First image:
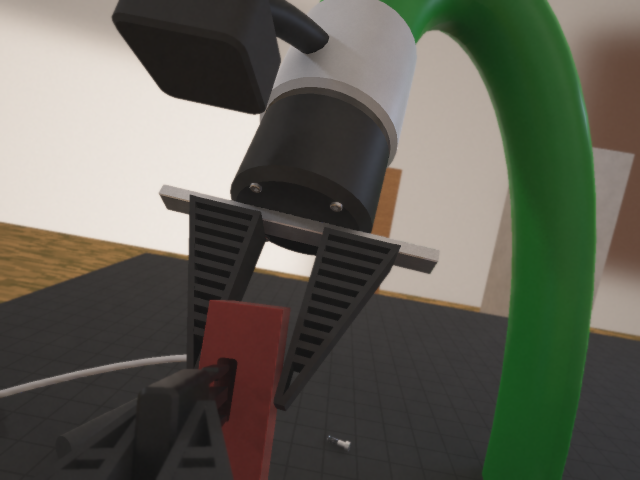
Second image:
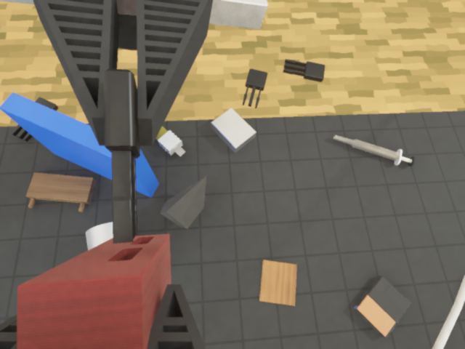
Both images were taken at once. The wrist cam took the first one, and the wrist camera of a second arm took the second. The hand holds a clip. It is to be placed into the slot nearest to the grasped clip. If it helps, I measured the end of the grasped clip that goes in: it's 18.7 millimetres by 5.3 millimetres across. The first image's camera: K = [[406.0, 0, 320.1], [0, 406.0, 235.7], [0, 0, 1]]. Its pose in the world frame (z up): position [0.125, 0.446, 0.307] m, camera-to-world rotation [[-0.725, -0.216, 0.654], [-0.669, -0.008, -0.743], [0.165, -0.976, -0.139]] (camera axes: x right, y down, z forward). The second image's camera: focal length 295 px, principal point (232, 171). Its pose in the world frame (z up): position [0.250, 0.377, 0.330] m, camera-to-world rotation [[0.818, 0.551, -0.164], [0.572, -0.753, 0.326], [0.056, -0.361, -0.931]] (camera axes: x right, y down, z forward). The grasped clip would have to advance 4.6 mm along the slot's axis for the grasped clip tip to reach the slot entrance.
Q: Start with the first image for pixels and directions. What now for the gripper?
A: Turn the clip 6 degrees clockwise, as seen from its back end. Then guide it straight in.

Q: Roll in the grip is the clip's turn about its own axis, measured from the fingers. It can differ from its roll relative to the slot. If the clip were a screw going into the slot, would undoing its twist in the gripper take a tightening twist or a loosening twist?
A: It would take a loosening twist of 2 degrees.

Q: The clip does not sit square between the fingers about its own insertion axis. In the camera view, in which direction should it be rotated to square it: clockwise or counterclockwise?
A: Counterclockwise

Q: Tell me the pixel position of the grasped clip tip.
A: (219, 392)

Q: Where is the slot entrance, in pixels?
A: (223, 390)

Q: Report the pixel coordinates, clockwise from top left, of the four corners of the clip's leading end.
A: (212, 364), (229, 364), (226, 421), (209, 420)

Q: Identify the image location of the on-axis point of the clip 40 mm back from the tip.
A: (170, 434)

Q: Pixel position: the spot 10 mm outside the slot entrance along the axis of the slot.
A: (214, 397)

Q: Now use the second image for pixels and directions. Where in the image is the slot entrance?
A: (126, 253)

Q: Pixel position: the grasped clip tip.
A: (126, 238)

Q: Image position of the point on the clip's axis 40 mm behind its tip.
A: (123, 110)

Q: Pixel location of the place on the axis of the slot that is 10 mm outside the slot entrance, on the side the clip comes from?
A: (126, 220)

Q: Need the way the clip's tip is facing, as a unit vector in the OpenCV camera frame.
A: [0.05, 1.00, -0.08]

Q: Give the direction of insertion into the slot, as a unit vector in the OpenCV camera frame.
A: [0.05, 1.00, -0.08]

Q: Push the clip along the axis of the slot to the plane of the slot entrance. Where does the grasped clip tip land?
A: (126, 253)

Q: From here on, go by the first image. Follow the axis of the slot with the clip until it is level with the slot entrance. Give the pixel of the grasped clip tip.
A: (223, 389)
